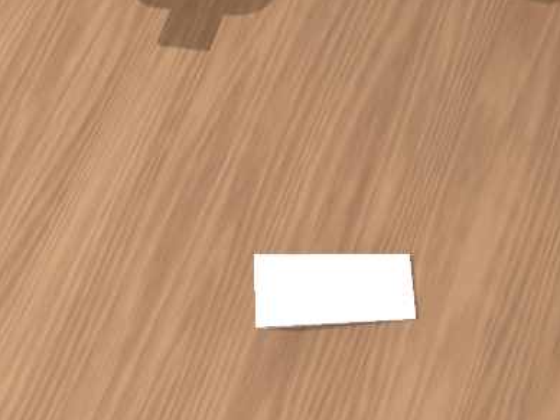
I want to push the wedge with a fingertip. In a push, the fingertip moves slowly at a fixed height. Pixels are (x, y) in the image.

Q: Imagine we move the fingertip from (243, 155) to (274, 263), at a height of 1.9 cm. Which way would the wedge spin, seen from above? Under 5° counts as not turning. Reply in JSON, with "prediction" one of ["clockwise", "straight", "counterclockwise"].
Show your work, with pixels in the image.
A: In the image, it goes mostly down.
The center of mass is at (317, 290).
The push's line passes left of the center of mass.
Pushing down, left of the center of mass, turns it counterclockwise.
Answer: {"prediction": "counterclockwise"}
